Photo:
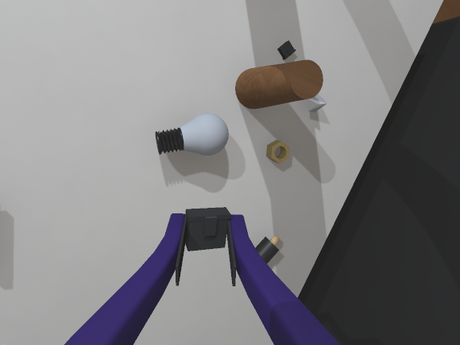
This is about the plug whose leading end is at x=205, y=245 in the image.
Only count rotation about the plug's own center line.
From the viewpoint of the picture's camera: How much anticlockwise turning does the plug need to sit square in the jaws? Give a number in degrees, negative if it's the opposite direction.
-16
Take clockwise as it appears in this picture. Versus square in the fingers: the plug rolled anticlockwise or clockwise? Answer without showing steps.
Anticlockwise
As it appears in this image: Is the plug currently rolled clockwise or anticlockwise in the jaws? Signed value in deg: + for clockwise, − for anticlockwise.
-16
